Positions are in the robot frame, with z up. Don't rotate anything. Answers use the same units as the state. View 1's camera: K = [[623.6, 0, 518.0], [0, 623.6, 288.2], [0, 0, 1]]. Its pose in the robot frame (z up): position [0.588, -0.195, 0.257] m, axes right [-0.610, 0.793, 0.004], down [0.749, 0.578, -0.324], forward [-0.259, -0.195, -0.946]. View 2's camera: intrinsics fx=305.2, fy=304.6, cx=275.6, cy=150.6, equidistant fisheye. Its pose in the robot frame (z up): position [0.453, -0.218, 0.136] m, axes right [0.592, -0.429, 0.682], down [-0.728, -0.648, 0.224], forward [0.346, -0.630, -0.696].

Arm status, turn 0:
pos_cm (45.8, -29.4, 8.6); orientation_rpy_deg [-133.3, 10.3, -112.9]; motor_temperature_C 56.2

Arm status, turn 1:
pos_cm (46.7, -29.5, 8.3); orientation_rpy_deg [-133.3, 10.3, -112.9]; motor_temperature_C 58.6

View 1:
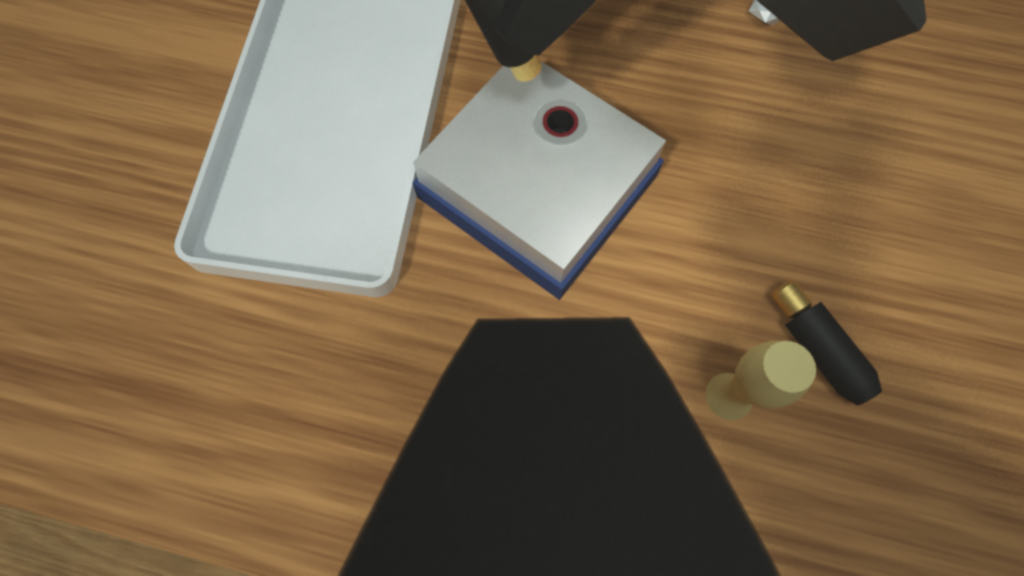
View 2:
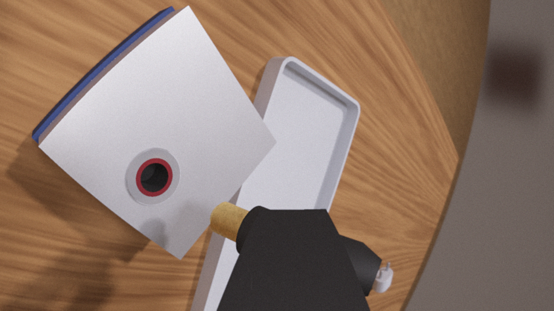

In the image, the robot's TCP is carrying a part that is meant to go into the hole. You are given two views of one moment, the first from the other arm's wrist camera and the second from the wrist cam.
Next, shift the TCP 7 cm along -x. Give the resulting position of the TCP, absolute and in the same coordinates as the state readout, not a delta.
(39.7, -29.5, 8.3)
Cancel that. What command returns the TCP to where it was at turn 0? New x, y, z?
(45.8, -29.4, 8.6)
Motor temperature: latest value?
58.6 C
